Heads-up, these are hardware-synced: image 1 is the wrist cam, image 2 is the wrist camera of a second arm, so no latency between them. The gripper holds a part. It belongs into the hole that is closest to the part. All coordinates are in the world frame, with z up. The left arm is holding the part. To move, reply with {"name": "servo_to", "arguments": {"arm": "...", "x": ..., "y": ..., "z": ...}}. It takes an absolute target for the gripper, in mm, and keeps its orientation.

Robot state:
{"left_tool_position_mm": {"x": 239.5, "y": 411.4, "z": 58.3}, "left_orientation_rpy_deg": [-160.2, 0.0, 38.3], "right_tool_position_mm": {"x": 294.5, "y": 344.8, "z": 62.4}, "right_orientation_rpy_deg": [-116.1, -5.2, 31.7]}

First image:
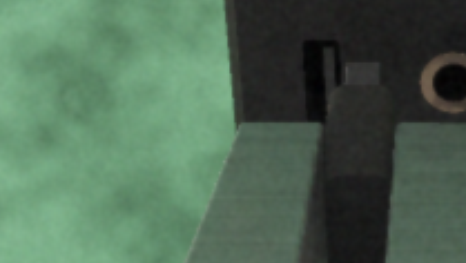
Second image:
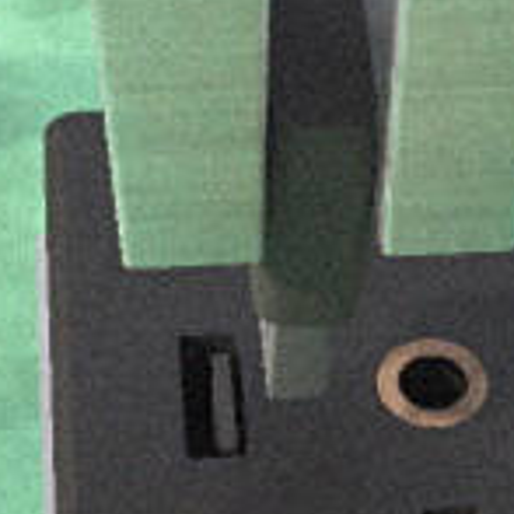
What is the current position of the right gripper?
{"x": 294.5, "y": 344.8, "z": 62.4}
